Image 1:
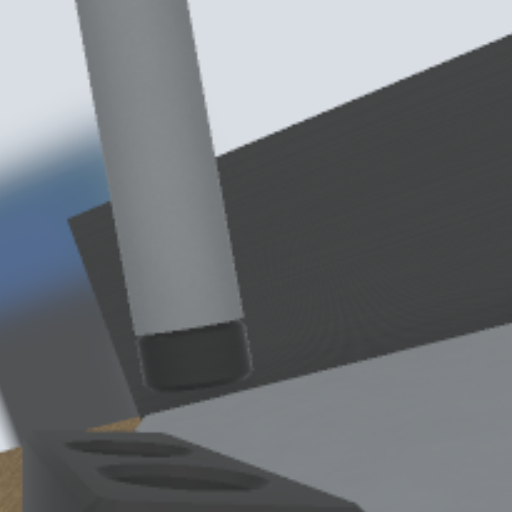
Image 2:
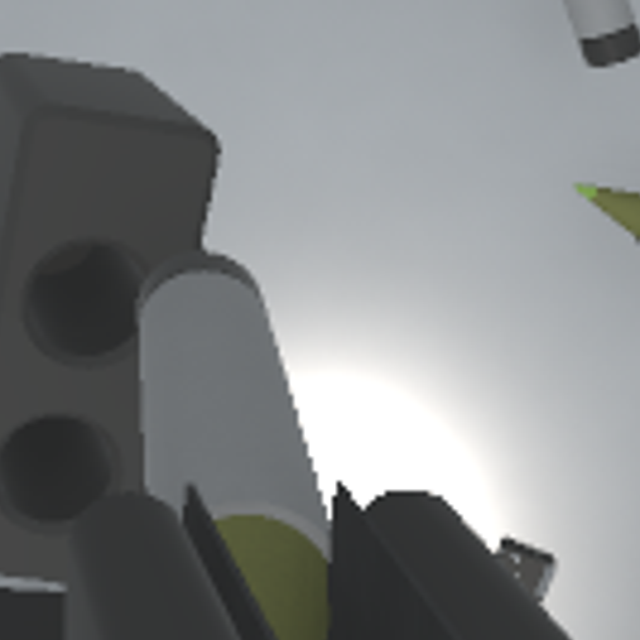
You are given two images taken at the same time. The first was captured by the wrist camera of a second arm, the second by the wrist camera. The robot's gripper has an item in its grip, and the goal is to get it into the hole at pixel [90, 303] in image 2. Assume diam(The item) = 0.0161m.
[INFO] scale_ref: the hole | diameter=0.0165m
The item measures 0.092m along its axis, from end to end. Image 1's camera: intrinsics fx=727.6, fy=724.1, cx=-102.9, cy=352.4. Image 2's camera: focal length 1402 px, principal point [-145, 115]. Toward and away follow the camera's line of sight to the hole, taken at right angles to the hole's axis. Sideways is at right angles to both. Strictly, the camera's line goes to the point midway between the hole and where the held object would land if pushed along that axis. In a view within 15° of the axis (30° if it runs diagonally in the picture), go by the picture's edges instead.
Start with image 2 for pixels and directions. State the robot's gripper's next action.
Swing the item's rear end 11° right, pivoting on its leading end. Shift the item 12.5 mm left and 3.0 mm toward the bottom of the picture. Then guide it straight in.
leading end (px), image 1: [198, 383]
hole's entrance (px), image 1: [127, 447]
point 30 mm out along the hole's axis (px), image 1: [130, 251]
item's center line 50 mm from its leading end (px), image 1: [142, 71]
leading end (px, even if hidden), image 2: [199, 307]
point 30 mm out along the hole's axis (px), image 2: [136, 391]
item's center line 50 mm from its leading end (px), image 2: [229, 481]
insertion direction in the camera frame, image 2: [-0.02, -0.21, 0.98]
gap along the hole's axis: 9.9 mm
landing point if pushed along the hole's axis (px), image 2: [181, 282]
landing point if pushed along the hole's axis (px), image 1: [197, 445]
